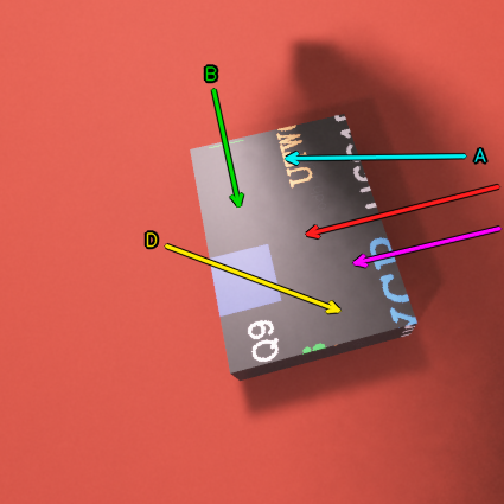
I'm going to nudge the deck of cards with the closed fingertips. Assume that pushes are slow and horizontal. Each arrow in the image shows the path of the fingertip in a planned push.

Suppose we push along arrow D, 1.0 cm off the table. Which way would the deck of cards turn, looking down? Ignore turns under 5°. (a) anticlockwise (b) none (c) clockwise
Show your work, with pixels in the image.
The push goes from (166, 246) to (338, 310).
In the image, it goes mostly right.
The center of mass is at (295, 238).
The push's line passes below the center of mass.
Pushing right, below the center of mass, turns it counterclockwise.
Answer: a
